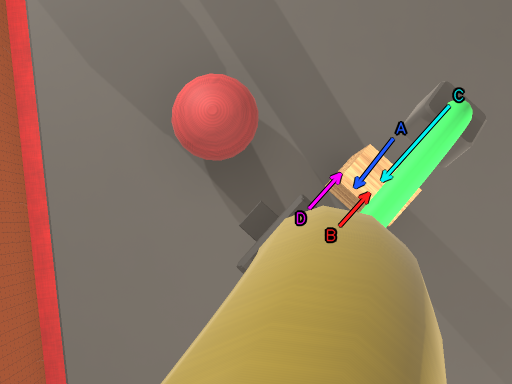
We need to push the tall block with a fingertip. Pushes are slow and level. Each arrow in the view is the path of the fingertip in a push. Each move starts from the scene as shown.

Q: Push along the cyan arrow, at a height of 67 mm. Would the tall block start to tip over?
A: Yes.

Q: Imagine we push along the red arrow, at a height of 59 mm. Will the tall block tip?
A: Yes.
